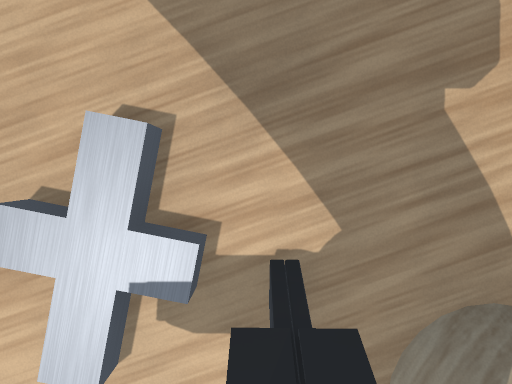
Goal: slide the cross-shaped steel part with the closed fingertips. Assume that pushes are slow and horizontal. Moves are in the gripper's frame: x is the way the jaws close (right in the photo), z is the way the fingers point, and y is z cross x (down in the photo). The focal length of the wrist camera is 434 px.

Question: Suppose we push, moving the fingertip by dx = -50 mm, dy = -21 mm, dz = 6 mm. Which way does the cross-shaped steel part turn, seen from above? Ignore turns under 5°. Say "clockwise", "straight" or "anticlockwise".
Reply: anticlockwise

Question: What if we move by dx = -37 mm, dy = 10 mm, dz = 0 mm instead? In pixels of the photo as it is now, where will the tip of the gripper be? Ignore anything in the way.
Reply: (179, 303)
